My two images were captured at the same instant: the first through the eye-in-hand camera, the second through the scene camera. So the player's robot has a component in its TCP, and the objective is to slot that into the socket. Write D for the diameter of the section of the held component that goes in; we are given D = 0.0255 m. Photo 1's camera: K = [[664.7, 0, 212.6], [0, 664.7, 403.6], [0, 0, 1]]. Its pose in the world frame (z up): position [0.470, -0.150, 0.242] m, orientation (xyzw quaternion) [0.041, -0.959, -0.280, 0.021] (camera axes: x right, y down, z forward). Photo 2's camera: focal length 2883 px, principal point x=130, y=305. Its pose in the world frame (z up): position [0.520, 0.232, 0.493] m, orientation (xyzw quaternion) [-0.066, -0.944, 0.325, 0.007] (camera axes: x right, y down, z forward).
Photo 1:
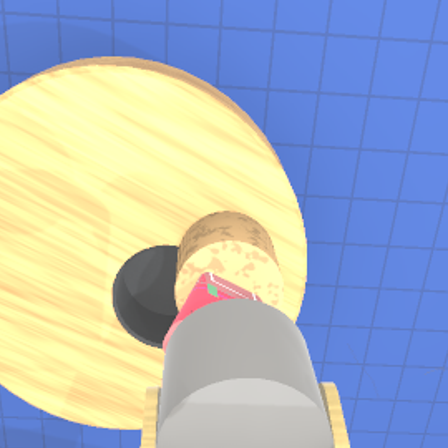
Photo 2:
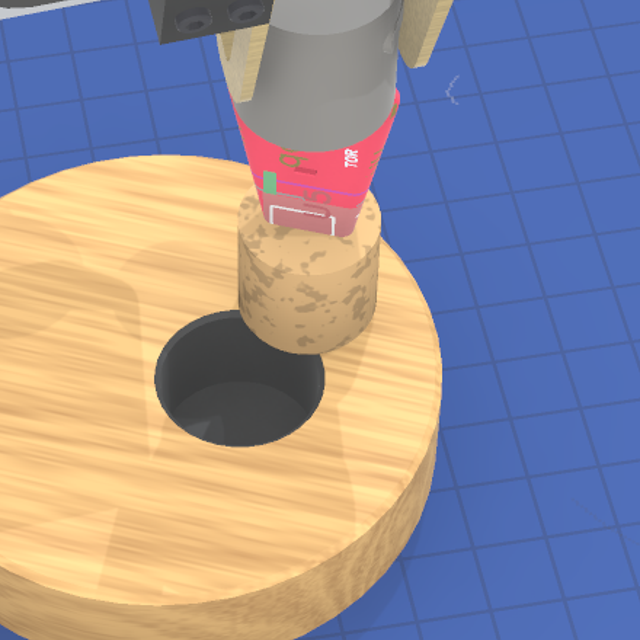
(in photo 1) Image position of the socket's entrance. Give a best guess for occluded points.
x=168, y=299
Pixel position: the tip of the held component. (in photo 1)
x=226, y=257
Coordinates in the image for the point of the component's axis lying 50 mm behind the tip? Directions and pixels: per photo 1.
x=234, y=345
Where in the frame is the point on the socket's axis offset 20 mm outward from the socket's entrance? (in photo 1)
x=164, y=332
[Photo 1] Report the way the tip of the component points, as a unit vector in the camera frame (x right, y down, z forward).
[-0.02, -0.54, 0.84]
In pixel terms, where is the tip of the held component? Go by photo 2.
x=306, y=302
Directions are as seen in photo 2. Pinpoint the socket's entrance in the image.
x=239, y=377
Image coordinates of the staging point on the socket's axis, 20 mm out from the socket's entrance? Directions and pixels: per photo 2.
x=239, y=309
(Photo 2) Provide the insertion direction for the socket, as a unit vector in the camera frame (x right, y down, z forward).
[0.03, 0.61, 0.79]
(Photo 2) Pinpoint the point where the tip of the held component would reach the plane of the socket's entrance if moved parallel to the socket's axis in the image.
x=306, y=307
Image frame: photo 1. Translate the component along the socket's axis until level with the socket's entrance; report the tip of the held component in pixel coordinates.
x=225, y=255
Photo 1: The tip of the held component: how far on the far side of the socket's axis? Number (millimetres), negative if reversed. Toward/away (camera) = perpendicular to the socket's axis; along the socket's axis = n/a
-12.9
